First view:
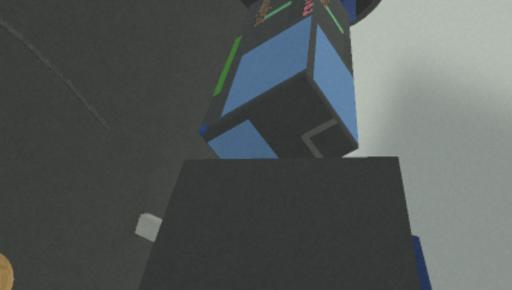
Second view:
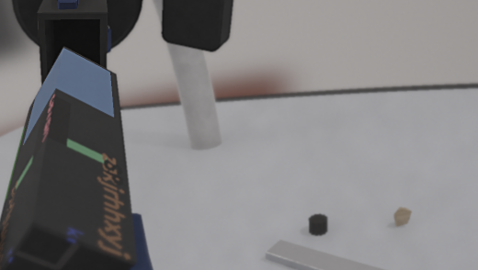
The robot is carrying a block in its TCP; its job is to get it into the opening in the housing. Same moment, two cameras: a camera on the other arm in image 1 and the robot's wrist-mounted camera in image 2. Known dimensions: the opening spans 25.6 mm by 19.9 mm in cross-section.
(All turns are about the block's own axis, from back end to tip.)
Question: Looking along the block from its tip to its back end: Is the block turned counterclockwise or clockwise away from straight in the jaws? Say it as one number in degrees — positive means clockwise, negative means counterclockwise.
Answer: -30.0

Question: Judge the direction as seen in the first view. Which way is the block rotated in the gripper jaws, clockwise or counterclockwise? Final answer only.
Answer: counterclockwise

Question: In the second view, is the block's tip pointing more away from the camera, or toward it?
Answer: away
